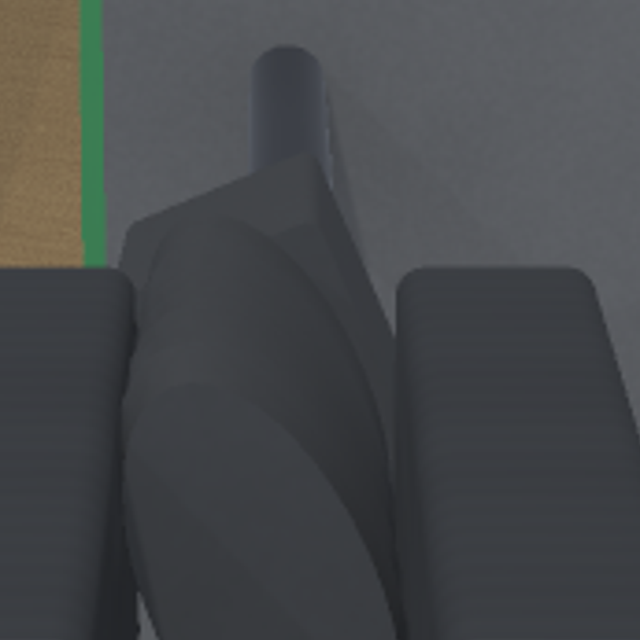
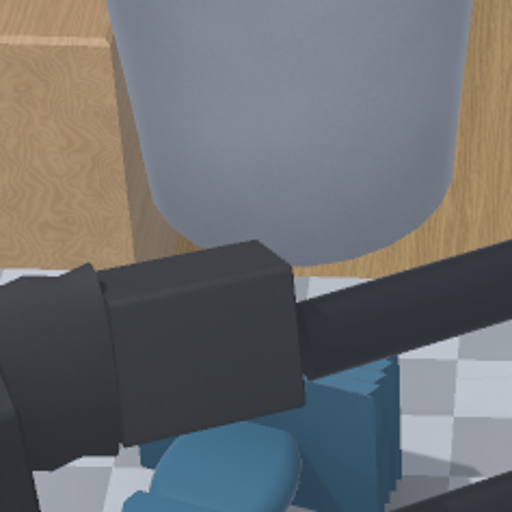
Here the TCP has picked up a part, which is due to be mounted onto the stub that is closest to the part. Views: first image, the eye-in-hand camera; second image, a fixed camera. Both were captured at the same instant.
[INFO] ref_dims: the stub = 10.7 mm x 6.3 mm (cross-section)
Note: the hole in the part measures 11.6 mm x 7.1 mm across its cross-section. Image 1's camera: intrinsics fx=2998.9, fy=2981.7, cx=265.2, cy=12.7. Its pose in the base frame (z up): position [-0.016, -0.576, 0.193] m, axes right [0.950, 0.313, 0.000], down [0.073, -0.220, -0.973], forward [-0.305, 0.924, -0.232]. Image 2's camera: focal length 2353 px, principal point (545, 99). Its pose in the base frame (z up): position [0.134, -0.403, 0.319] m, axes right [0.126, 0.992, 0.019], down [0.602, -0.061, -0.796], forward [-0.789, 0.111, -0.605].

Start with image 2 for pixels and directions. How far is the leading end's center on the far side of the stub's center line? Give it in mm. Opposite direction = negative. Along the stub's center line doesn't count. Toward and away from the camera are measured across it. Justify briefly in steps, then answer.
Image 2: leading end at (281, 321), stub at (302, 342)
Image 1: leading end at (271, 311), stub at (293, 343)
Let g be the gap along the axis, d the offset away from image 2's camera, and s the offset downward in image 2
s ≈ -3.0 mm
In image 2 it looks 1.7 mm out along the axis: 0.97 g + 0.23 d = 1.7
In image 1 it looks -1.3 mm across the axis (right is positive): -0.74 d + 0.68 s = -1.3
Solving: g = 2.0 mm, d = -1.0 mm
=> -1.0

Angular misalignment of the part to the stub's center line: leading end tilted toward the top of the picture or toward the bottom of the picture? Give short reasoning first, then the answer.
Leading end at (281, 321)
30 mm back along its center line: (28, 376)
If it were straight, that would be at (31, 396)
The difference has a component of 19.7 px toward the top of the picture
At about 8.9 px/mm, that's 19.7 / 8.9 = 2.2 mm
Its back end leans asin(2.2 / 30) = 4° that way, so its leading end points toward the bottom of the picture
=> down

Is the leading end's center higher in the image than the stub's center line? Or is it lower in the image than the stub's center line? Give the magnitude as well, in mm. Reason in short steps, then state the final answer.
Leading end at (281, 321), stub at (302, 342)
Gap along the axis ≈ 2.0 mm
Pushed straight on, it lands at (297, 317)
Its miss has a component of 25.8 px toward the top of the picture
Scale that way ≈ 8.51 px/mm
Offset = 25.8 / 8.51 = 3.0 mm
=> 3.0 mm higher

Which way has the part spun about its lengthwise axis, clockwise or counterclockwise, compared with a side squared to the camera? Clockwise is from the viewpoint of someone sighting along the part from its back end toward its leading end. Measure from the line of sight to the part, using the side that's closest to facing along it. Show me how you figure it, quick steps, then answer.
Across its leading end, its midline runs from (274, 250) to (288, 391)
Square to the camera, that would run from (266, 248) to (296, 395)
So it's rolled about 20° clockwise
=> clockwise

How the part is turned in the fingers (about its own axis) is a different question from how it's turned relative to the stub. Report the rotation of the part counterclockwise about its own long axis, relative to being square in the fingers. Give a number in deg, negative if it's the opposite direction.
23

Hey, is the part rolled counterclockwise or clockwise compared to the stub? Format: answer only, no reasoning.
counterclockwise

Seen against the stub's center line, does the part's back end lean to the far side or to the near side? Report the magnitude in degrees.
3° to the near side

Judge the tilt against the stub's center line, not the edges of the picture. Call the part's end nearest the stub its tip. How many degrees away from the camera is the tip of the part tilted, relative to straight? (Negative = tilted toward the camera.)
3°
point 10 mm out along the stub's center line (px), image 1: (294, 399)
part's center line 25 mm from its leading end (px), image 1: (268, 419)
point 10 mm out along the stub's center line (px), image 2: (222, 366)
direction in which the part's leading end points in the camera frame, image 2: [0.90, -0.17, 0.40]
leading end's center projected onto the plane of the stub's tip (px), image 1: (271, 301)
